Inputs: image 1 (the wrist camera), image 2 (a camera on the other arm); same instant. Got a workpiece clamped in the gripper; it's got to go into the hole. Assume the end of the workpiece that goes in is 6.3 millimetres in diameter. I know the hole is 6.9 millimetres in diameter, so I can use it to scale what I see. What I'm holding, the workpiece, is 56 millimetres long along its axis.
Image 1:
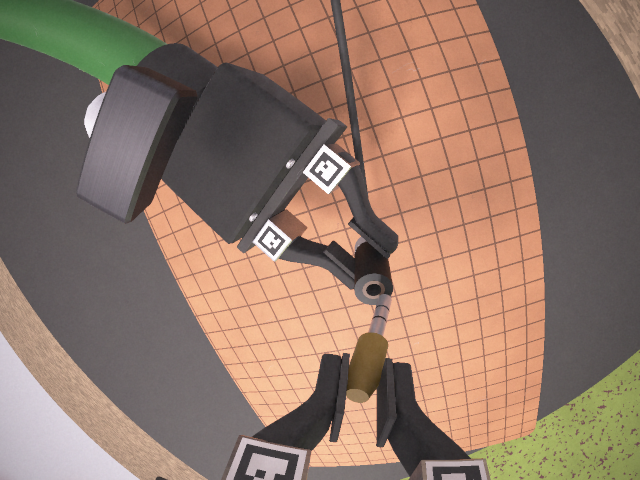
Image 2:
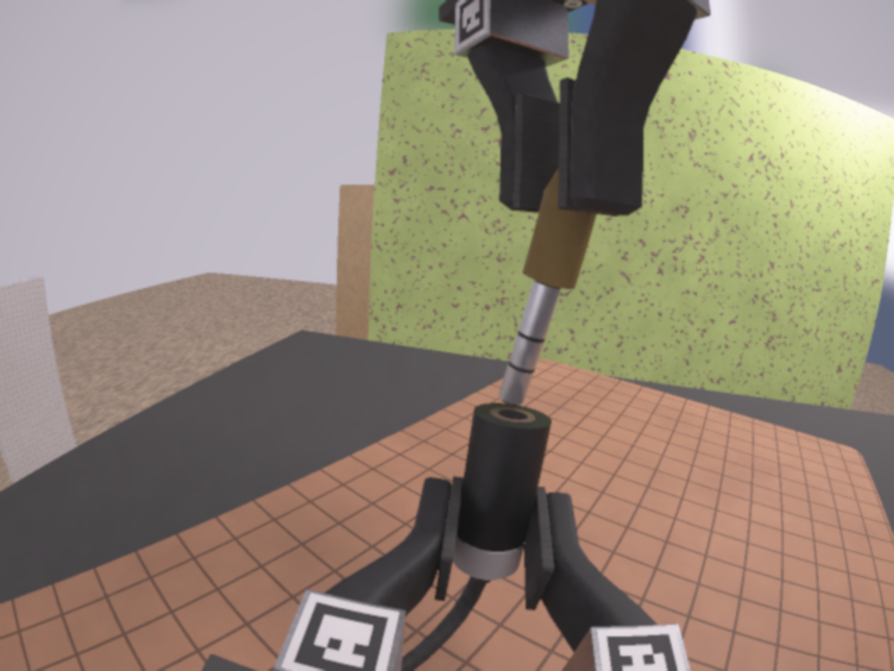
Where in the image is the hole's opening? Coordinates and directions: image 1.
(373, 289)
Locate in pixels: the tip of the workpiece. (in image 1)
(385, 298)
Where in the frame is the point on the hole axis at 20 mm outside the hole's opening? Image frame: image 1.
(375, 319)
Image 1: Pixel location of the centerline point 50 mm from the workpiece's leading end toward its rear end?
(361, 383)
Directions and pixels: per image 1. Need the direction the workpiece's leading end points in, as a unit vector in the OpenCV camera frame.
[0.33, -0.44, 0.84]
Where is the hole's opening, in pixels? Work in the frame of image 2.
(512, 414)
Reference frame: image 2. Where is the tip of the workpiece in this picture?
(510, 401)
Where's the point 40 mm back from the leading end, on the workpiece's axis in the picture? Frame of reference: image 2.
(561, 236)
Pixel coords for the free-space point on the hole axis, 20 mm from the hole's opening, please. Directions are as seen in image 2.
(526, 326)
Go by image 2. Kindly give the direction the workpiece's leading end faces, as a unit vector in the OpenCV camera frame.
[-0.23, 0.91, 0.33]
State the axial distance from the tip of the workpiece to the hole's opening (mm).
1.2 mm
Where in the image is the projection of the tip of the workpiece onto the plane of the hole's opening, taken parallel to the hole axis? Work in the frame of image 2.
(509, 406)
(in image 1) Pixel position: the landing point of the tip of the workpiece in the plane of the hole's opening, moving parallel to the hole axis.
(385, 296)
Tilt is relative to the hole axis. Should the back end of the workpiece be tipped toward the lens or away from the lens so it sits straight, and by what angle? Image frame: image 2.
Away from the lens, 9.7°
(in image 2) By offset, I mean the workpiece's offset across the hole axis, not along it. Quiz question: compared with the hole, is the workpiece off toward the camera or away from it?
Away from it
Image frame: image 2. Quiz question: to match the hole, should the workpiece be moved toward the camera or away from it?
Toward it
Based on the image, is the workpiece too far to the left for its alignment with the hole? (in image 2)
Yes
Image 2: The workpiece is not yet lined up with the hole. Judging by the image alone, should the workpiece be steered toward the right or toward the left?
Toward the right
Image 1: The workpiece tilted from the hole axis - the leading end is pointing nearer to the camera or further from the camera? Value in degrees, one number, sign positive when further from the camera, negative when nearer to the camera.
2.5
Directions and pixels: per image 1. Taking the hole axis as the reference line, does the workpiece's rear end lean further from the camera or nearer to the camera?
nearer
